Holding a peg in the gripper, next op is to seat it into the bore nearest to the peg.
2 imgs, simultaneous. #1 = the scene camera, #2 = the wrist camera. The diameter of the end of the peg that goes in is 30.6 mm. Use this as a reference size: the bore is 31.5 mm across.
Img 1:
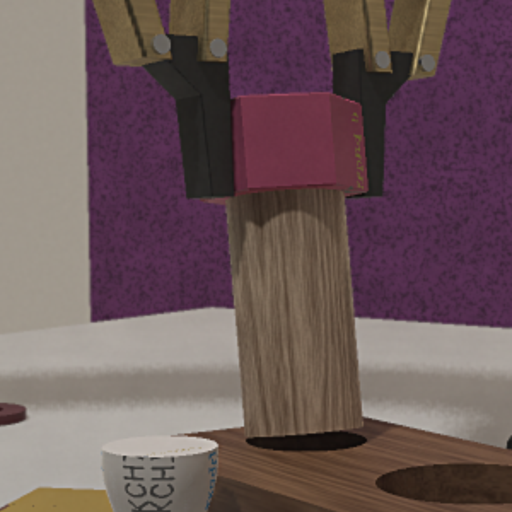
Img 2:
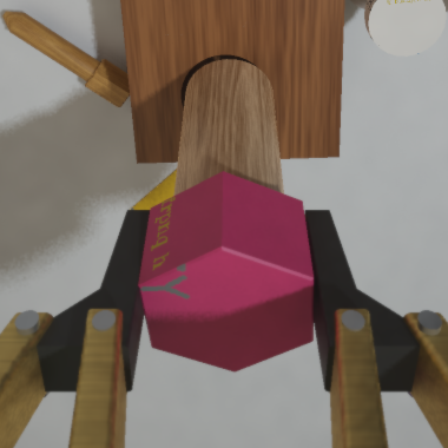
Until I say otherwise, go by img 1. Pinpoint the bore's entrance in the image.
(306, 440)
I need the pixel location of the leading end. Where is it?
(304, 431)
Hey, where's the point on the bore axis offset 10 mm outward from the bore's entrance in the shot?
(306, 402)
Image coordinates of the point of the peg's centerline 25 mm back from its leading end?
(296, 335)
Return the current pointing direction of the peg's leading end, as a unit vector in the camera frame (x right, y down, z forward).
[0.08, 1.00, 0.00]
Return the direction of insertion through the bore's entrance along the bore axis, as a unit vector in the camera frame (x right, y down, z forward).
[-0.02, 0.99, 0.13]
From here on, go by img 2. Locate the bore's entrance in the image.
(225, 95)
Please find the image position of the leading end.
(229, 96)
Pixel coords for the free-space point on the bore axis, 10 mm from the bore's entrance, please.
(225, 109)
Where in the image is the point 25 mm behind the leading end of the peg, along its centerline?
(229, 143)
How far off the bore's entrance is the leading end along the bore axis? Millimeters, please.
2.6 mm
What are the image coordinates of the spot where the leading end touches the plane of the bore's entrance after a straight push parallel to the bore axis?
(229, 93)
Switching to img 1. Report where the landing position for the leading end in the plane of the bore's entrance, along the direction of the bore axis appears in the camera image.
(304, 441)
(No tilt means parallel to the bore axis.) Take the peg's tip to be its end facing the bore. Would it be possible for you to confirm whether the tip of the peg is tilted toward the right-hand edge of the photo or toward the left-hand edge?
It is tilted toward the right-hand edge.
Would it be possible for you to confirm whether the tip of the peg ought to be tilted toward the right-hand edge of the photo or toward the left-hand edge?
It ought to be tilted toward the left-hand edge.
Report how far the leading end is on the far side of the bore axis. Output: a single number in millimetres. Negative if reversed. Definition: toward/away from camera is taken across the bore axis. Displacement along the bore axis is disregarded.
-1.7
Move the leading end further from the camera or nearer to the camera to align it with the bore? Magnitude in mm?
1.7 mm further
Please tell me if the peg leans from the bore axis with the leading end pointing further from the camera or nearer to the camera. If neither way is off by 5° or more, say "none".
nearer
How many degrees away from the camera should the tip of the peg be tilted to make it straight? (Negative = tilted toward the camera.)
8°
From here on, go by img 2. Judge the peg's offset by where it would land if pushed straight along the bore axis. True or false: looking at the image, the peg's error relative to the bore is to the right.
True
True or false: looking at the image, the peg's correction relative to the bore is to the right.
False
